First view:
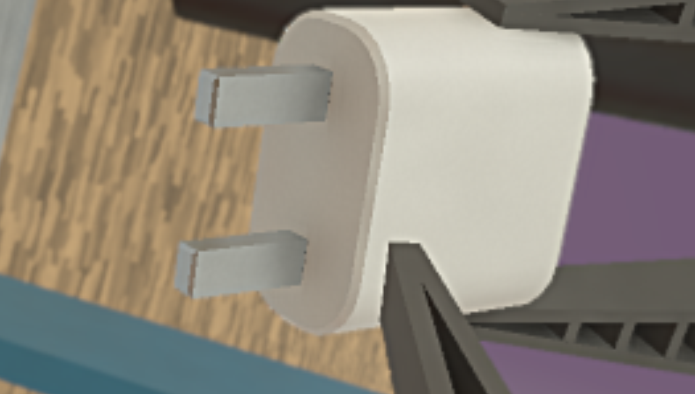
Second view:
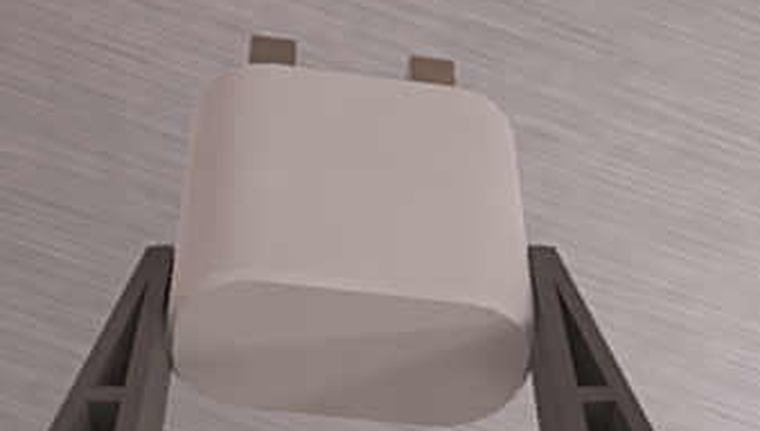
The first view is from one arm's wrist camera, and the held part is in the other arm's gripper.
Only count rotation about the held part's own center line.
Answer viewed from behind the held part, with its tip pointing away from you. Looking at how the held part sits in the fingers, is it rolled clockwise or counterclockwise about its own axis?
Clockwise

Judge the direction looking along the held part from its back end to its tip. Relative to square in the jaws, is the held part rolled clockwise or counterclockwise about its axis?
Clockwise

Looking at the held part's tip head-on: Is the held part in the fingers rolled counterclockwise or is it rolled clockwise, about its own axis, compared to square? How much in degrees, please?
Counterclockwise, 9°

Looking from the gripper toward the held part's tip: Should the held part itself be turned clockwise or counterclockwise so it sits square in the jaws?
Counterclockwise
